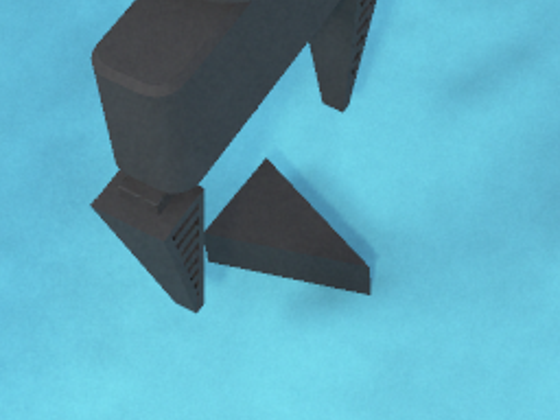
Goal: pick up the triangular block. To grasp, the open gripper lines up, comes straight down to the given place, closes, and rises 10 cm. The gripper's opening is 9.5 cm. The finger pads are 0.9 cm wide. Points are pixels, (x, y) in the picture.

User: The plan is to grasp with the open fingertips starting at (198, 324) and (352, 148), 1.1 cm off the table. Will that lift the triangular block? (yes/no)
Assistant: yes
